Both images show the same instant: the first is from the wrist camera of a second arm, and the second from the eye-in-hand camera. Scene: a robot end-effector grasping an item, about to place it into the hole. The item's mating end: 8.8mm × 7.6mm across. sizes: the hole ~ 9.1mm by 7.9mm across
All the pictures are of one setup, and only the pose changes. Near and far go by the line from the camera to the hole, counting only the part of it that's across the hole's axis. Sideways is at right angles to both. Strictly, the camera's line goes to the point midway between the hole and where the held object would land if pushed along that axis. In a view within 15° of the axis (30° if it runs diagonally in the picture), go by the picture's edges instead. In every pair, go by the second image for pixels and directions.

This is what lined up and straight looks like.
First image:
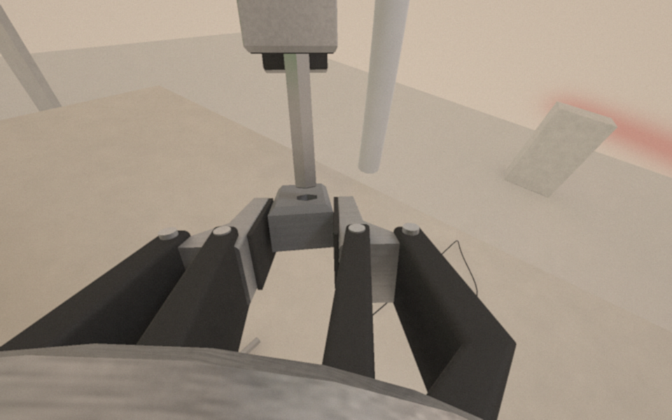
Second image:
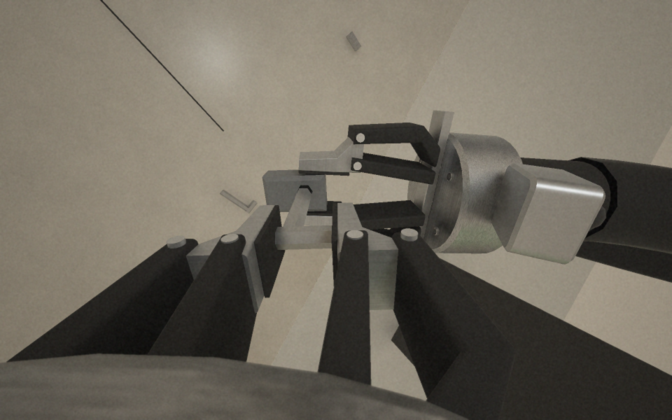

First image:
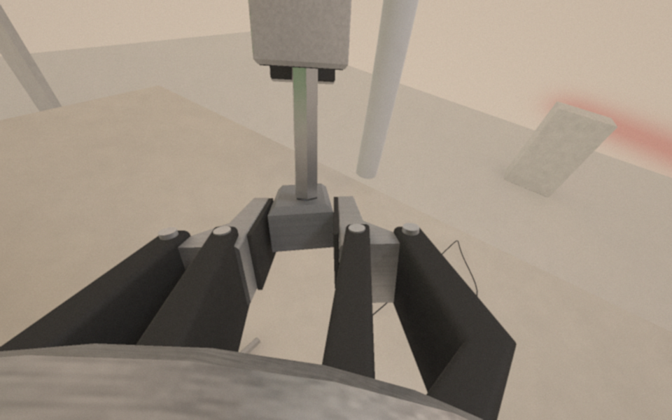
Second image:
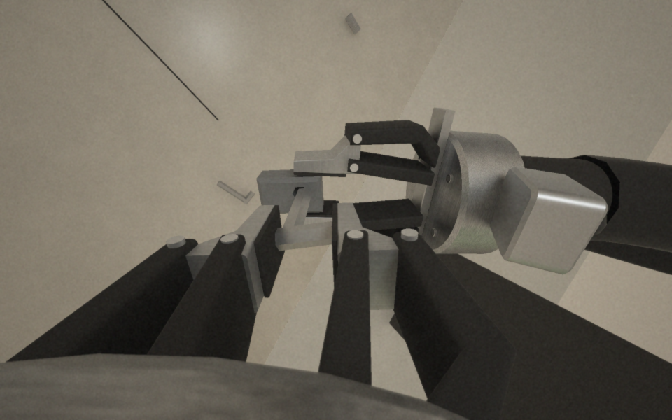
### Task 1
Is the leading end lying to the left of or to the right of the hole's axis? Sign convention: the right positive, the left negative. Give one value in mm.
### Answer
2.0
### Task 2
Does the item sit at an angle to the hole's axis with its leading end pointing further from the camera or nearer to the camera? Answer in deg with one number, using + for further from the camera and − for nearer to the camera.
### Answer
3
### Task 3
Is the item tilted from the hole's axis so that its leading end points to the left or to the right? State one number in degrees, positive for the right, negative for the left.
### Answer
1
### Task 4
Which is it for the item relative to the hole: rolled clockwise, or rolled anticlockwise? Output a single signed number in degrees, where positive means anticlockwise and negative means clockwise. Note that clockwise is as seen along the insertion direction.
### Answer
6
